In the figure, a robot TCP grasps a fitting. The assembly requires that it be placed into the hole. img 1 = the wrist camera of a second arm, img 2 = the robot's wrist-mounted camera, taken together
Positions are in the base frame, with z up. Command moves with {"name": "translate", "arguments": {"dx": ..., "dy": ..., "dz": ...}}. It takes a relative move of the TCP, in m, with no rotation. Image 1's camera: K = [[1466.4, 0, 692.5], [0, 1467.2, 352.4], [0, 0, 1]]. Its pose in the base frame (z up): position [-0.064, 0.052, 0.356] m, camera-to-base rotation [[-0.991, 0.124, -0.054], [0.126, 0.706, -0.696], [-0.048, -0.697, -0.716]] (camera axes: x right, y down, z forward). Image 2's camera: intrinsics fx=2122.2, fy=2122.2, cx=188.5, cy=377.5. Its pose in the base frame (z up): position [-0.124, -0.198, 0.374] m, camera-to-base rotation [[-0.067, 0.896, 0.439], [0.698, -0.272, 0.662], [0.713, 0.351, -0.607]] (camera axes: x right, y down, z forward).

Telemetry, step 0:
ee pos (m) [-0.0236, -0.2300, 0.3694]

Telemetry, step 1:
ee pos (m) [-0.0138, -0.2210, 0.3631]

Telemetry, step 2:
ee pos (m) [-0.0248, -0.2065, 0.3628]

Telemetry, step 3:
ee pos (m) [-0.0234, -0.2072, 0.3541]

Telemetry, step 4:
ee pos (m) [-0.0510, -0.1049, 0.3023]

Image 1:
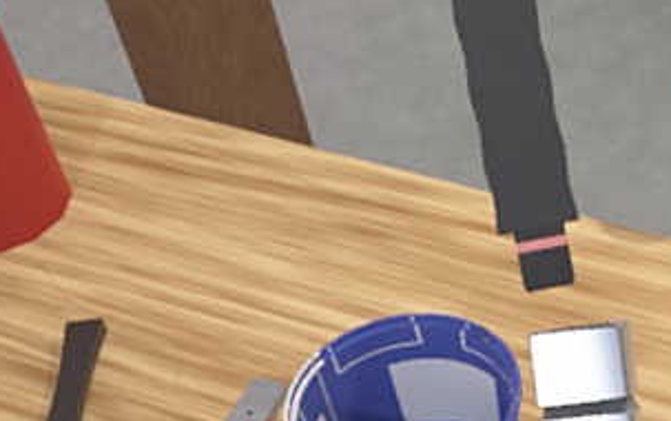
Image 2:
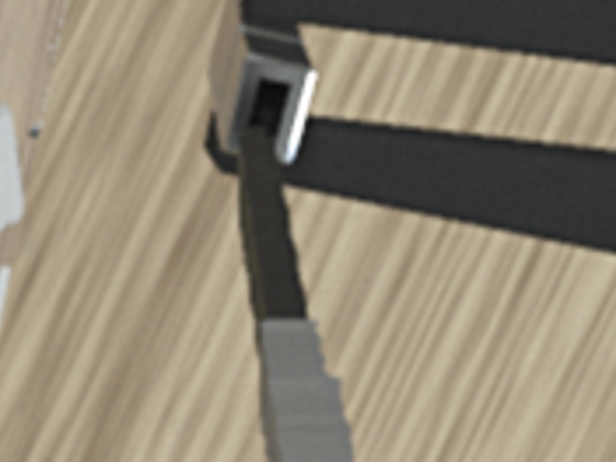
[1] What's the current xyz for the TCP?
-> [-0.0510, -0.1049, 0.3023]

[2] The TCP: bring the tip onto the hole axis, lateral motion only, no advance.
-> {"name": "translate", "arguments": {"dx": -0.0025, "dy": 0.0012, "dz": 0.0011}}
